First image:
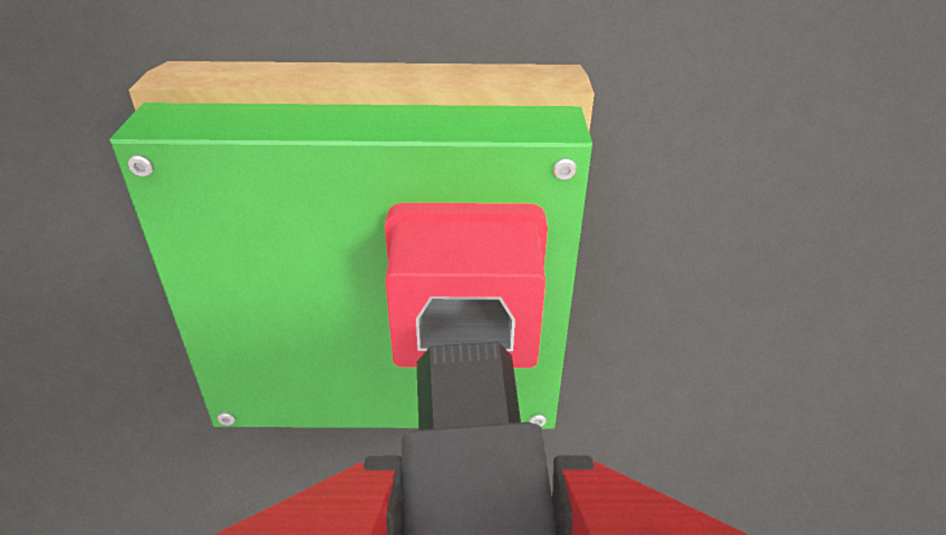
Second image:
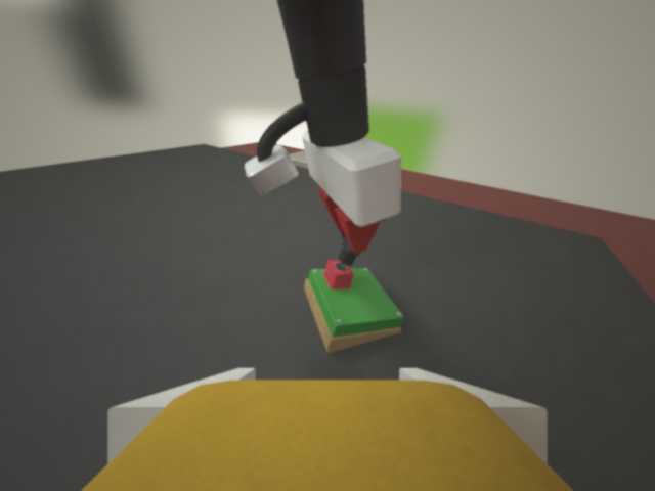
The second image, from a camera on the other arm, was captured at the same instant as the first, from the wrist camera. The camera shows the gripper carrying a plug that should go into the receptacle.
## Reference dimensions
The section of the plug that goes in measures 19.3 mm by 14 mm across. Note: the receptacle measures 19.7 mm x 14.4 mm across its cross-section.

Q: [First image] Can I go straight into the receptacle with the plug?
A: No. Swing the plug's tail end 5° to the left and 15° nearer to the camera, pivoting on its tip. Shift the plug 1.8 mm nearer to the camera. Then guide it straight in.
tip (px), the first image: [464, 360]
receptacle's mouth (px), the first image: [465, 324]
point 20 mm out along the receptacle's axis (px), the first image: [464, 397]
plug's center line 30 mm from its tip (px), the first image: [476, 510]
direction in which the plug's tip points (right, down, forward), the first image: [-0.08, -0.80, 0.60]
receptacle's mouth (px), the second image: [340, 266]
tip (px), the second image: [343, 261]
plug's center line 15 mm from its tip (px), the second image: [348, 252]
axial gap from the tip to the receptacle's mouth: 8.9 mm
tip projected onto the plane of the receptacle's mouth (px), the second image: [342, 266]
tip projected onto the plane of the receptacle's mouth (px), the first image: [464, 330]
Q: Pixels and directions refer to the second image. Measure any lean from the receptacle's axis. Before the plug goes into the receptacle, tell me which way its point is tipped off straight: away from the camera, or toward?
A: Toward
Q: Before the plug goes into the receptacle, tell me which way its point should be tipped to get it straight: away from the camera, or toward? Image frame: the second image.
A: Away
